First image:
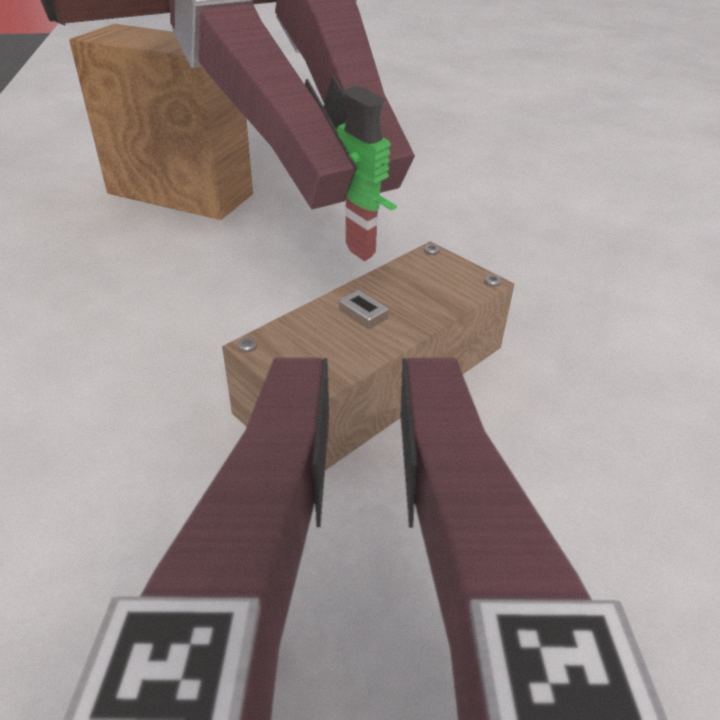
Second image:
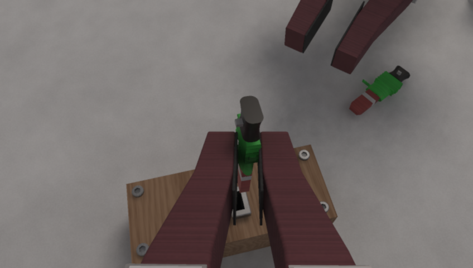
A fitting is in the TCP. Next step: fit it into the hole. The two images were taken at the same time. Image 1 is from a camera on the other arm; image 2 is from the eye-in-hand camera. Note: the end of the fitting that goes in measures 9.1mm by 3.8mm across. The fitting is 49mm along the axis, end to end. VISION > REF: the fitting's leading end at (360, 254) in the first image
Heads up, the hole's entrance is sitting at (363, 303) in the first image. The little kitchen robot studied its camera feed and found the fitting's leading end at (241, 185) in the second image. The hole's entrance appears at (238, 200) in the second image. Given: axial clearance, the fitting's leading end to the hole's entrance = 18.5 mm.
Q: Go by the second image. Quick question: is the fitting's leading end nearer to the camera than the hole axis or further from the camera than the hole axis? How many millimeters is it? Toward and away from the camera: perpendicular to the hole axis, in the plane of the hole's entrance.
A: nearer, 0.1 mm
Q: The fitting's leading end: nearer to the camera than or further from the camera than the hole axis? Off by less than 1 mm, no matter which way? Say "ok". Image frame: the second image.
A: ok
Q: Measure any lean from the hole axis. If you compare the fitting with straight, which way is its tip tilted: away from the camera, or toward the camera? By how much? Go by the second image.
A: Toward the camera, 7 degrees
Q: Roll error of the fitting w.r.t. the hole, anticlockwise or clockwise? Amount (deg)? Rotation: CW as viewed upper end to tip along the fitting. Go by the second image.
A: clockwise, 1°
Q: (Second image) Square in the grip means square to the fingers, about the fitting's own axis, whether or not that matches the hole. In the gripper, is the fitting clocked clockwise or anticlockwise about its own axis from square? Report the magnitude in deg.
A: anticlockwise, 13°
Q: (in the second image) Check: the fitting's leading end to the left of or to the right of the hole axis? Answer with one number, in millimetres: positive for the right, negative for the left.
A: 1.7
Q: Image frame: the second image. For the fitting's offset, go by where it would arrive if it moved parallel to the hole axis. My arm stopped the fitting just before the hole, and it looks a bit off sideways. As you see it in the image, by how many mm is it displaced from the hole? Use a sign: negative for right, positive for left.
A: -1.7 mm
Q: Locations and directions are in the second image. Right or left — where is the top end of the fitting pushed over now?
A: It is pushed over to the right.
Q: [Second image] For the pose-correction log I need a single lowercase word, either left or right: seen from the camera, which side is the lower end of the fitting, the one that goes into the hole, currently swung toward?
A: left
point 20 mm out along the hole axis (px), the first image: (365, 248)
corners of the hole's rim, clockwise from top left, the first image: (349, 299), (358, 295), (378, 307), (369, 312)
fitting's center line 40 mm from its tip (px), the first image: (363, 129)
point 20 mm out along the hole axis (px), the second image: (237, 184)
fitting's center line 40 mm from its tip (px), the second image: (249, 126)
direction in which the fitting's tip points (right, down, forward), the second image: [-0.06, 0.60, 0.80]
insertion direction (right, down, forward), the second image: [0.01, 0.50, 0.87]
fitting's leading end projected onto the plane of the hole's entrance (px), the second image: (242, 200)
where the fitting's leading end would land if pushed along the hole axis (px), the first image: (359, 305)
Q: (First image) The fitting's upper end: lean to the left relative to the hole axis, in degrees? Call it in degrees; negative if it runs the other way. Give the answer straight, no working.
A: 0
